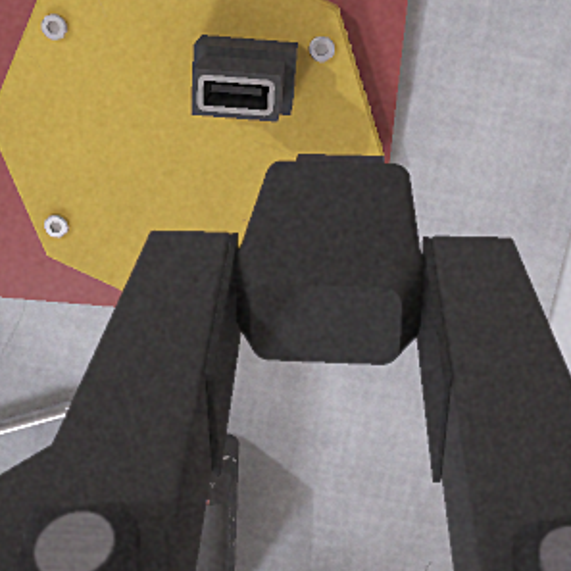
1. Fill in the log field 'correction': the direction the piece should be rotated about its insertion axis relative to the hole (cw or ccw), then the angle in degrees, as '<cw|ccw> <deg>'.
cw 4.0
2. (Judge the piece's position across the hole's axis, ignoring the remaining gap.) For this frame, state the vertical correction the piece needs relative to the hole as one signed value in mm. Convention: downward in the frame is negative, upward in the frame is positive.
-1 mm
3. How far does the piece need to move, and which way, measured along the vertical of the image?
1 mm toward the bottom
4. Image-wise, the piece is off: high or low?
High
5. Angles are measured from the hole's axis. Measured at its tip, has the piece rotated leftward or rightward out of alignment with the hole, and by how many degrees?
Rightward, 1.9°
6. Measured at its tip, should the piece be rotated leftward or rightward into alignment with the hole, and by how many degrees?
Leftward, 1.9°
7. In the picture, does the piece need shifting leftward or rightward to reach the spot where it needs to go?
It needs shifting leftward.
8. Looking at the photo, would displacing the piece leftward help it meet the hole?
Yes
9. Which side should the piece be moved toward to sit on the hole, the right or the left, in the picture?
left
